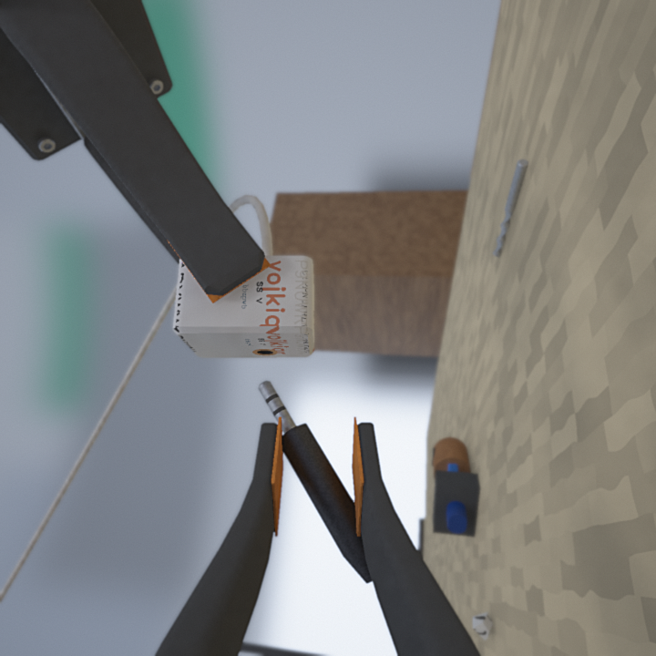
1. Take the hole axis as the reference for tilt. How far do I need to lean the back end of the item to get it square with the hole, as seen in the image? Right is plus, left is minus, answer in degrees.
-31°
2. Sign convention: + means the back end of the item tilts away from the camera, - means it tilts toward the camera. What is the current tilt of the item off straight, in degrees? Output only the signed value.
-8
